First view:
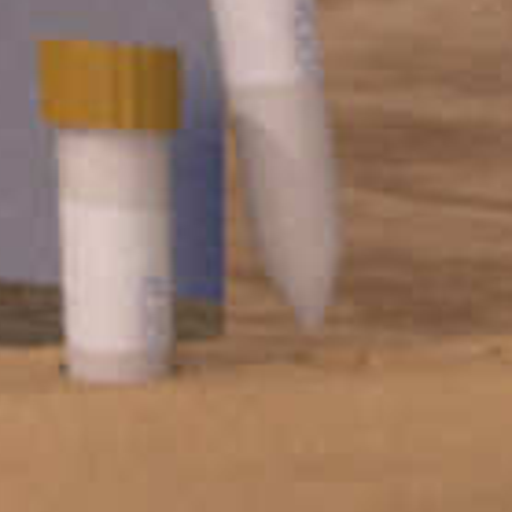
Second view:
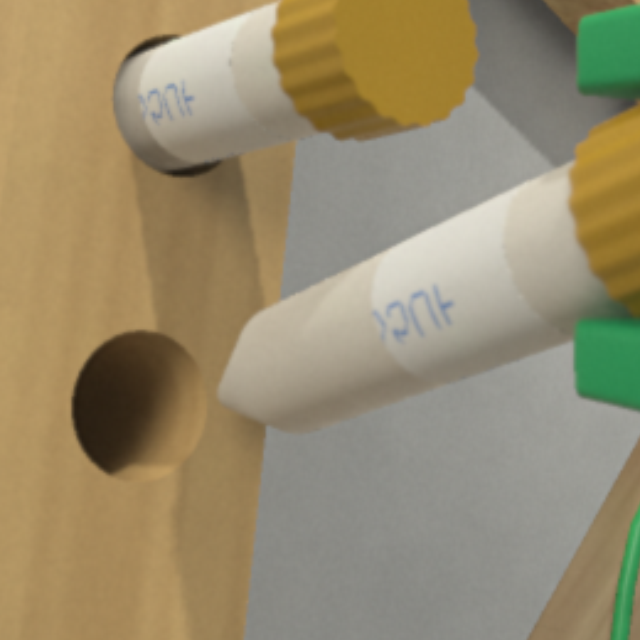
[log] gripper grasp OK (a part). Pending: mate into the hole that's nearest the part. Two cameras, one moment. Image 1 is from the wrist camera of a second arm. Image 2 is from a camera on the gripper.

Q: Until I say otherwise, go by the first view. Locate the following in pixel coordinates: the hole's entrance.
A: [347, 360]
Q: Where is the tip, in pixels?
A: [311, 327]
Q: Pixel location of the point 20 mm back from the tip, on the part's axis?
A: [288, 175]
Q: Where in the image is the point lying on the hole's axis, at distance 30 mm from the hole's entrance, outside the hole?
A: [355, 118]
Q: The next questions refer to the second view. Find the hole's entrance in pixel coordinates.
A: [141, 405]
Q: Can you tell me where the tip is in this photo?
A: [231, 394]
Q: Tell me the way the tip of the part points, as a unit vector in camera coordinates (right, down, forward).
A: [-0.65, 0.30, 0.70]
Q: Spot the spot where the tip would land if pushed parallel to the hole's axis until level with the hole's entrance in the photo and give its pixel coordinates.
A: [214, 394]
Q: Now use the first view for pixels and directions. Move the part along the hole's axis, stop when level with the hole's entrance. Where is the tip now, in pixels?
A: [310, 349]
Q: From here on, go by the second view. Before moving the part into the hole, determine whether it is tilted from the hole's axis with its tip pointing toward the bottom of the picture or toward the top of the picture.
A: Down
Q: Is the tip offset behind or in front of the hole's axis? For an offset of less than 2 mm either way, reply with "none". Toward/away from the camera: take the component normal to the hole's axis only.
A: Behind
